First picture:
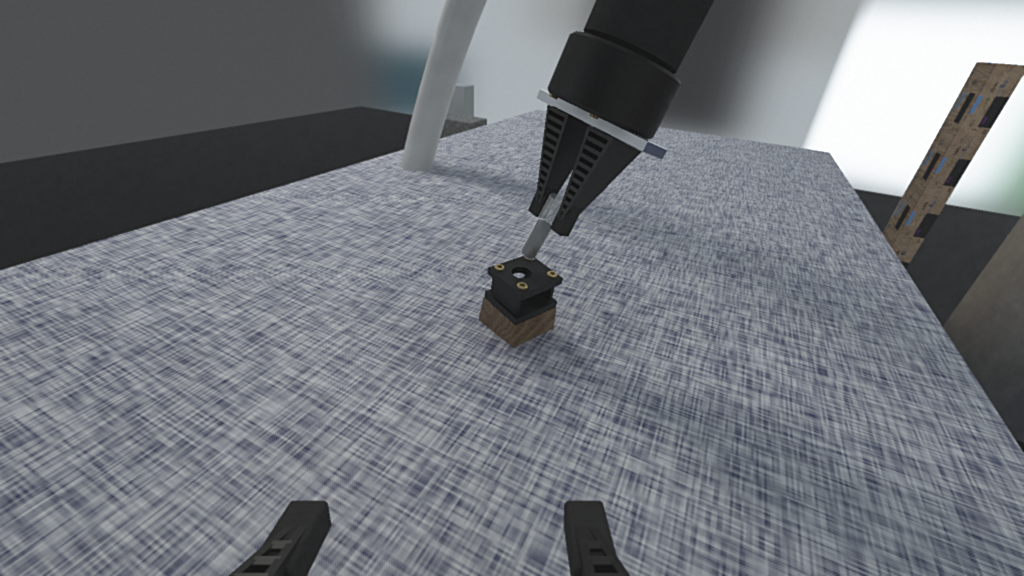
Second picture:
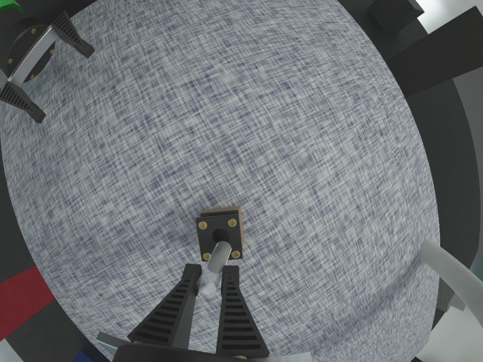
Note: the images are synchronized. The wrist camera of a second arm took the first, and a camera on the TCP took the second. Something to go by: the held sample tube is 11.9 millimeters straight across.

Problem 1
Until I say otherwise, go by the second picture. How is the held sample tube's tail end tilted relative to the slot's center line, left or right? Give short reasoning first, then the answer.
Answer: Leading end at [224, 247]
30 mm back along its center line: [213, 271]
If it were straight, that would be at [221, 263]
The difference has a component of 6.1 px left
At about 1.62 px/mm, that's 6.1 / 1.62 = 3.8 mm
Its tail end leans asin(3.8 / 30) = 7° that way, so its leading end points right
So: left
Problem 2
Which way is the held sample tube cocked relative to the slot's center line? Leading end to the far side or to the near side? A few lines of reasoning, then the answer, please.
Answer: Leading end at [224, 247]
30 mm back along its center line: [213, 271]
If it were straight, that would be at [221, 263]
The difference has a component of 10.6 px to the far side
At about 1.39 px/mm, that's 10.6 / 1.39 = 7.6 mm
Its tail end leans asin(7.6 / 30) = 15° that way, so its leading end points to the near side
So: near side
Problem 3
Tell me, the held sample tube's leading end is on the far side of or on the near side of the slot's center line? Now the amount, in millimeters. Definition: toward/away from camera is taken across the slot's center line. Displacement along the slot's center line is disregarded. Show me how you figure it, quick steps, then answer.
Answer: The second picture: leading end at [224, 247], slot at [220, 236]
The first picture: leading end at [527, 255], slot at [521, 272]
Let g be the gap along the axis, d the offset away from the second picture's camera, and s the offset to the right in the second picture
s ≈ 4.4 mm
In the second picture it looks 7.1 mm out along the axis: 0.3 g + 0.95 d - 0.04 s = 7.1
In the first picture it looks 12.1 mm out along the axis: 0.83 g + 0.26 d + 0.49 s = 12.1
Solving: g = 10.6 mm, d = 4.3 mm
So: 4.3 mm to the far side
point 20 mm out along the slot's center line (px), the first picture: [526, 247]
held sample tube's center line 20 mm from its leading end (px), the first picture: [540, 231]
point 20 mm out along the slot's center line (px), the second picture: [218, 244]
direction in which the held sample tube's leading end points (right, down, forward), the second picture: [0.16, -0.21, 0.97]
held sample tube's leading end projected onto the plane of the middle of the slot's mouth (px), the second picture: [224, 242]
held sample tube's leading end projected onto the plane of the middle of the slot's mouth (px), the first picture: [525, 268]
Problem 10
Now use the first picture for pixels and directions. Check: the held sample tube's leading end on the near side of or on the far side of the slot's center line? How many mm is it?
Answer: 5.9 mm to the far side
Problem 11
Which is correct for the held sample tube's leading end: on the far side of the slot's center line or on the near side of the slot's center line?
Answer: far side
